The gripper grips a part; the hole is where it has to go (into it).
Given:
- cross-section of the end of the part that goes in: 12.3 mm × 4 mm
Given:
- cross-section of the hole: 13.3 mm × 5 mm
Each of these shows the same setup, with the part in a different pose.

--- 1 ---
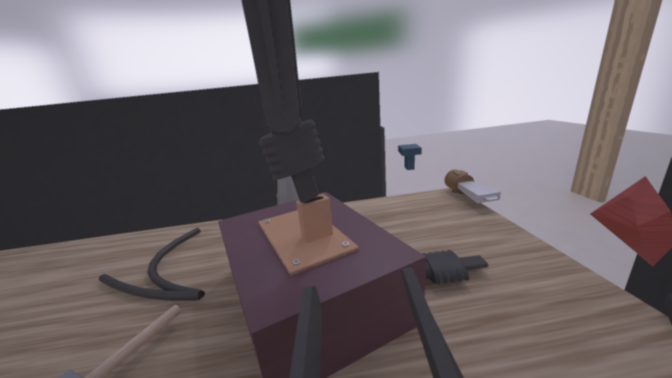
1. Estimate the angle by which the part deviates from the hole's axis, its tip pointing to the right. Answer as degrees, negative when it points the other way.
+10
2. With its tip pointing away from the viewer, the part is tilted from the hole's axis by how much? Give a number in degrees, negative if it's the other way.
+3
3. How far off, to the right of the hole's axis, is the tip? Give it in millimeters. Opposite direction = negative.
-1.7
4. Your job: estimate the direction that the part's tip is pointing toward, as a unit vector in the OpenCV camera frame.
[0.25, 0.87, 0.42]

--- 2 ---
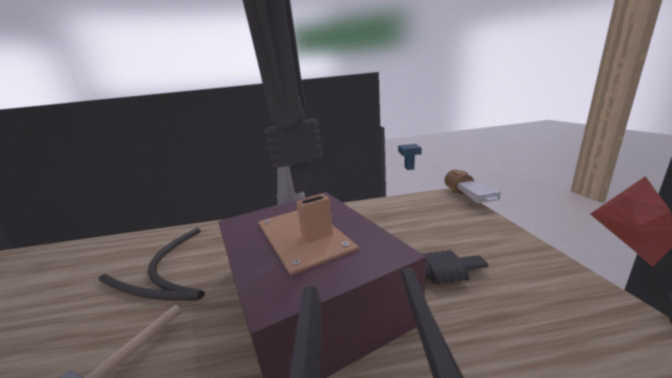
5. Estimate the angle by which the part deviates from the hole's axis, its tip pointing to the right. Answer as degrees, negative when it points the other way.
+3
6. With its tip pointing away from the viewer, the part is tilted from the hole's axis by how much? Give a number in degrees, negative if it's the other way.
0
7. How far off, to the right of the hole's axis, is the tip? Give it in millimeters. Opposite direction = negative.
-4.5
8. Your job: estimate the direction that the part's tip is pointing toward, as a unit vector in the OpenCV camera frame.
[0.14, 0.92, 0.37]
